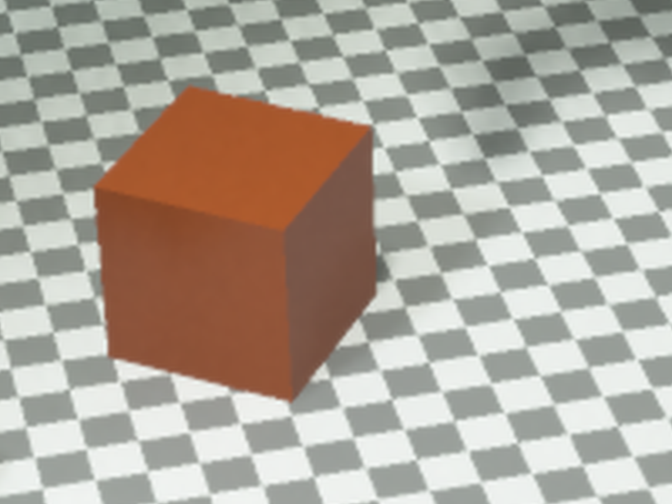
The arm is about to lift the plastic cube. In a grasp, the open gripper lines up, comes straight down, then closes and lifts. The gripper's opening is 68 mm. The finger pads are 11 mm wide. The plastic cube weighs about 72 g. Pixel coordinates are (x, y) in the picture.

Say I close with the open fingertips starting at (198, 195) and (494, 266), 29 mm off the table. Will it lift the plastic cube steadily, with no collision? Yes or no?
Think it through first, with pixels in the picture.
Way in: a finger hits the plastic cube at (185, 151).
Answer: No
